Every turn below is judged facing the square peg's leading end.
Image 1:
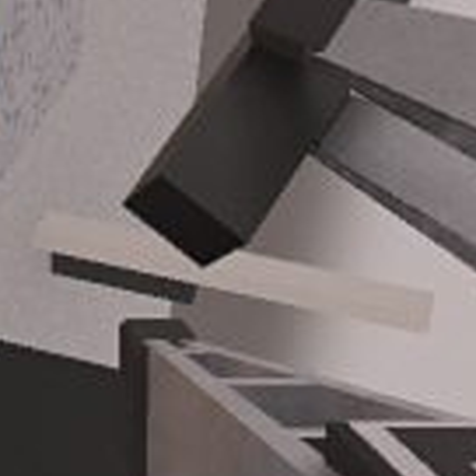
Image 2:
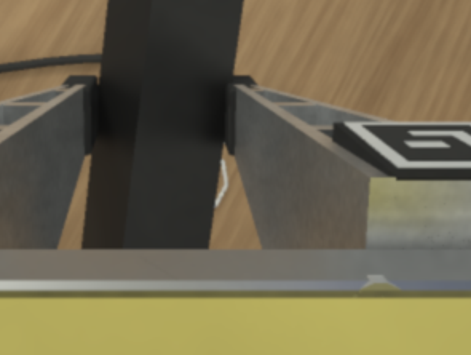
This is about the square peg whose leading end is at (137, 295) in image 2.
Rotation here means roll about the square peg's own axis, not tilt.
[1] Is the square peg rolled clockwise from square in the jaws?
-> Yes
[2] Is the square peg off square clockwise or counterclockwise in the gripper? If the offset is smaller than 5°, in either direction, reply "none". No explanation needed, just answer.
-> Clockwise
